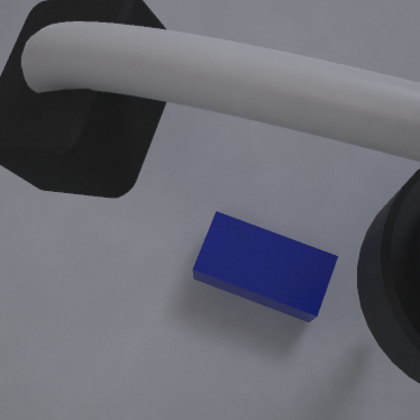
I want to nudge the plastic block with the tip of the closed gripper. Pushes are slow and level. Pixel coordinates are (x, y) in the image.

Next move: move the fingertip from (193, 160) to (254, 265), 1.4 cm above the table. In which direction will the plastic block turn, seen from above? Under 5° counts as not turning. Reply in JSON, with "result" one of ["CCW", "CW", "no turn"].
{"result": "CCW"}
